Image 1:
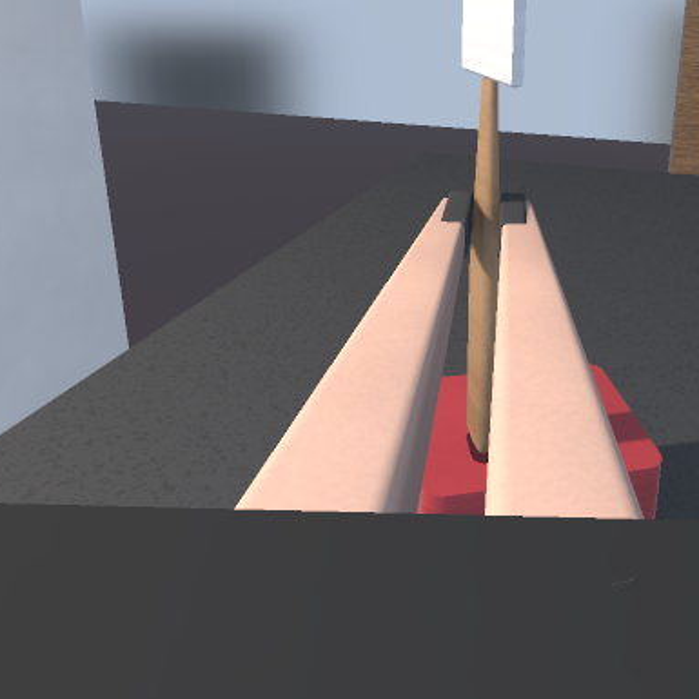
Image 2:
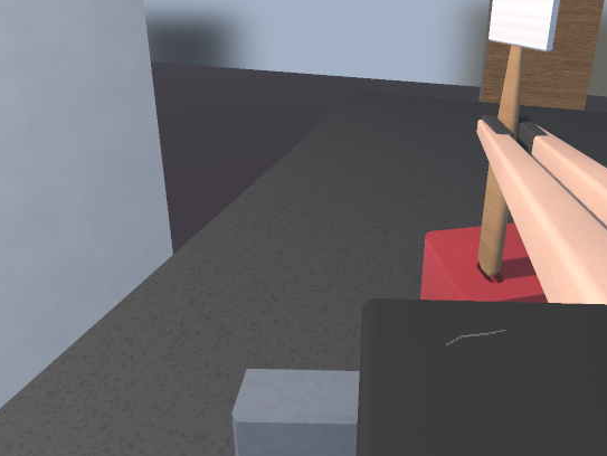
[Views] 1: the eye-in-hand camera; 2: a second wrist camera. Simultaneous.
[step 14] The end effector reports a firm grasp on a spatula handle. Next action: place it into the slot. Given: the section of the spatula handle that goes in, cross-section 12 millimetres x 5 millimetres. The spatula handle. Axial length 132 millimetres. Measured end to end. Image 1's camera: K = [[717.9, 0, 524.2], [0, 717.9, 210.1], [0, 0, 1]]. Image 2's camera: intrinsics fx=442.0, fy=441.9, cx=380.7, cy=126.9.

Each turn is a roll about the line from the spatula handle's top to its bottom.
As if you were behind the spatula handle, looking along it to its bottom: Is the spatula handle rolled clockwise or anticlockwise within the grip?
Anticlockwise

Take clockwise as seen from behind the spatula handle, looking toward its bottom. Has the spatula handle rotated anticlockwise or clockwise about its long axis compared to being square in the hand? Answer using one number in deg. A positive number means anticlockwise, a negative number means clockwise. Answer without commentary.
23

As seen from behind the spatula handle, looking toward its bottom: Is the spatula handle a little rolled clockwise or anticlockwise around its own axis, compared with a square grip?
Anticlockwise

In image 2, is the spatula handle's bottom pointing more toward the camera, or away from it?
Away

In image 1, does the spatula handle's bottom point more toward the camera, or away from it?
Away
